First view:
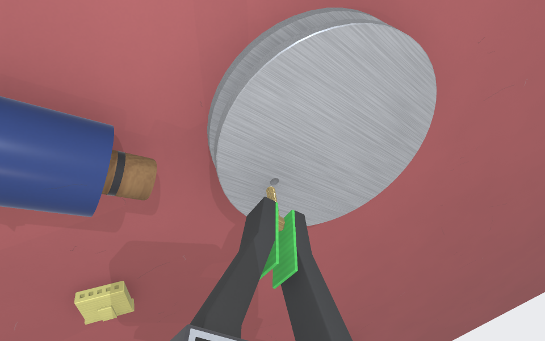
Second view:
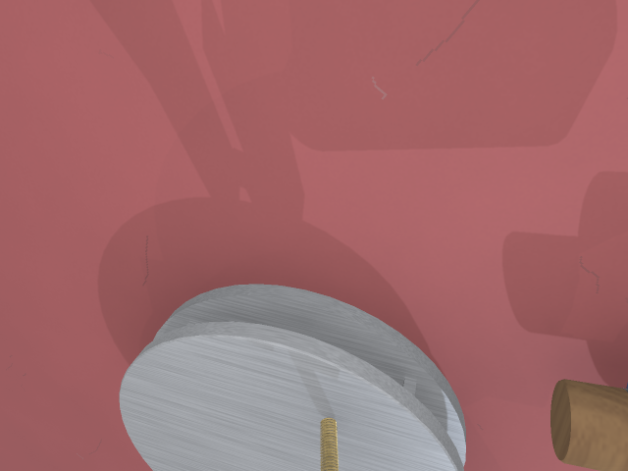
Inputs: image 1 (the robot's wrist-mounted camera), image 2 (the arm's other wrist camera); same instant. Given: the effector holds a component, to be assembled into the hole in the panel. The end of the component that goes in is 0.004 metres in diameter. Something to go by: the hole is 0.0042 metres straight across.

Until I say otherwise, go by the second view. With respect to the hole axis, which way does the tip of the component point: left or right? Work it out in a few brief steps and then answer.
Tip at [328, 422]
10 mm back along its center line: [329, 463]
If it were straight, that would be at [316, 461]
The difference has a component of 12.5 px right
At about 4.61 px/mm, that's 12.5 / 4.61 = 2.7 mm
Its tail end leans asin(2.7 / 10) = 16° that way, so its tip points left
Final answer: left
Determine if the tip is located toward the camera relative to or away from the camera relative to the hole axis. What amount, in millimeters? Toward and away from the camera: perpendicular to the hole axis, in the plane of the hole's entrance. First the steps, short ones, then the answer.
The second view: tip at [328, 422], hole at [329, 427]
The first view: tip at [270, 189], hole at [274, 181]
Let g be the gap along the axis, d the offset away from the second view's camera, and s the offset to the right in the second view
s ≈ -0.6 mm
In the second view it looks -1.0 mm out along the axis: 0.84 g + 0.54 d = -1.0
In the first view it looks -3.2 mm across the axis (right is positive): 0.89 d - 0.45 s = -3.2
Solving: g = 1.3 mm, d = -3.9 mm
Final answer: 3.9 mm toward
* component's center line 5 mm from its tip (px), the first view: [271, 196]
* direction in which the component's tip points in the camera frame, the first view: [-0.10, -0.52, 0.85]
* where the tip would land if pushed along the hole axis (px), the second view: [329, 417]
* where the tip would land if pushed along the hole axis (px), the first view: [269, 188]
